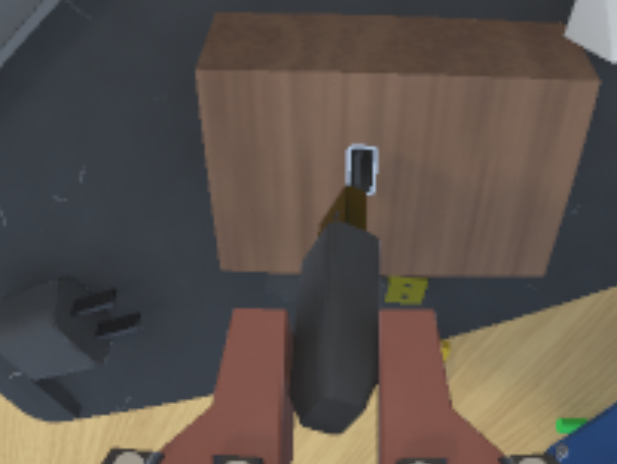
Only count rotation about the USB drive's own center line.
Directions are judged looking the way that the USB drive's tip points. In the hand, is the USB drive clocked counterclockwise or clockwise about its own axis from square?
Clockwise
